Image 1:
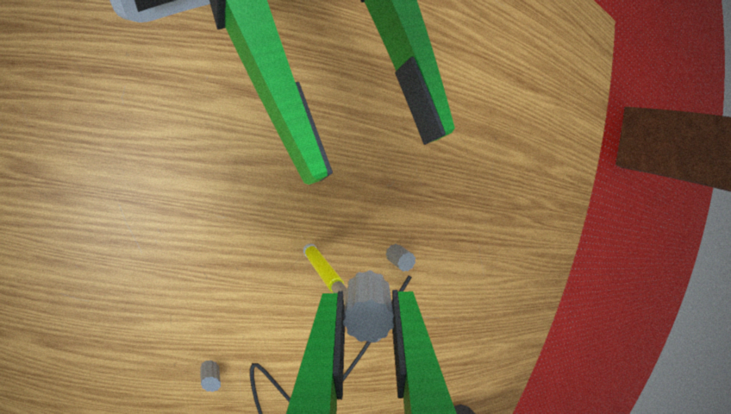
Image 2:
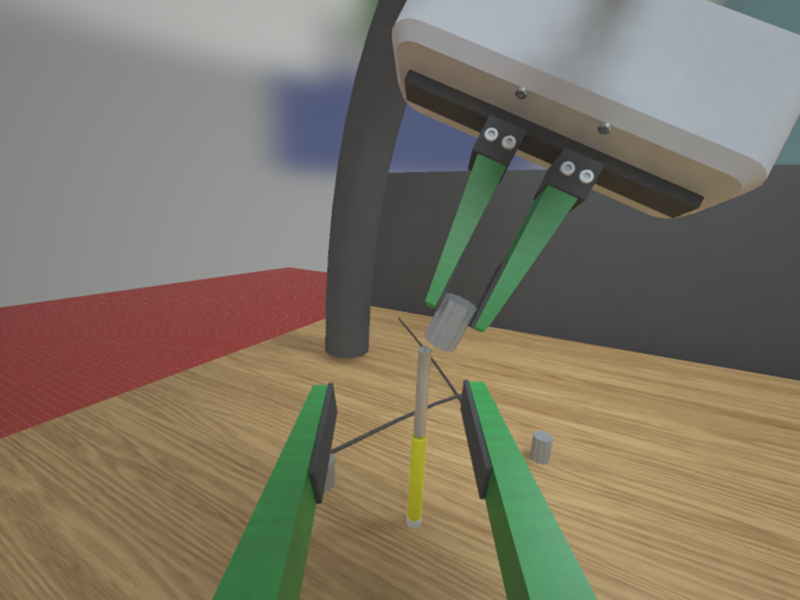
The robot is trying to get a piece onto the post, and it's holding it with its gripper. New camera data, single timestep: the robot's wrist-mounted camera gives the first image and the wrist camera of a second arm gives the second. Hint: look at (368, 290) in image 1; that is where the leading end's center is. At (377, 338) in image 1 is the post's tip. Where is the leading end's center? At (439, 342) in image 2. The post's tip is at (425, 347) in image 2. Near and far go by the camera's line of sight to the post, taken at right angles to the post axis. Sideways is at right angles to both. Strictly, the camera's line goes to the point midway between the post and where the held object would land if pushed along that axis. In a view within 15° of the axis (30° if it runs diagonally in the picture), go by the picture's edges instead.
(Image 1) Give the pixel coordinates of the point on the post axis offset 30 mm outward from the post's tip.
(409, 376)
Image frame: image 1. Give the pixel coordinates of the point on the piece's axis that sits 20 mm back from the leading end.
(368, 319)
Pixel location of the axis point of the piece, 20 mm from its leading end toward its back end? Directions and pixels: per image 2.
(459, 304)
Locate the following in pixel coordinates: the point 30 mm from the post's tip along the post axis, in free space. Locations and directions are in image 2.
(428, 296)
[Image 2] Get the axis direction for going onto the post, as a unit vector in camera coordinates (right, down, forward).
[-0.04, 0.97, 0.23]
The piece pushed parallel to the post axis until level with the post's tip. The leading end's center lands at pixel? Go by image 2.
(436, 375)
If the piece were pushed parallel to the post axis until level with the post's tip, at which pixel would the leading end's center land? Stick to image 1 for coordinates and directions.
(351, 272)
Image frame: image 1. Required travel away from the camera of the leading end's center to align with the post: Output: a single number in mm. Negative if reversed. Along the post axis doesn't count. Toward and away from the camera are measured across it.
35
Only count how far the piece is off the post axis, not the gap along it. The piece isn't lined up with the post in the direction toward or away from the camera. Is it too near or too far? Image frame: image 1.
Too near
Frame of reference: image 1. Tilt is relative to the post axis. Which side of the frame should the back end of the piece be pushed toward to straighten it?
Right
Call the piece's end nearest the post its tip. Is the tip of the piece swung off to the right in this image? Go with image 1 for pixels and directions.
Yes.
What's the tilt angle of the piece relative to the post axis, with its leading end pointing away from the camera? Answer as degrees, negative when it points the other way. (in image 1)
13
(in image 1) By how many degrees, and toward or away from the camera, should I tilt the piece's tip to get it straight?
13 degrees, toward the camera.
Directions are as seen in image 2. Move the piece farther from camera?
Yes
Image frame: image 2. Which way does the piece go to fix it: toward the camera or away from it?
Away from the camera, 36 mm.
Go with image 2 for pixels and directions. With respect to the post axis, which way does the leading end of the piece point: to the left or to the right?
Left
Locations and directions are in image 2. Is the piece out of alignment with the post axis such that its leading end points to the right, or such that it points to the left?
Left
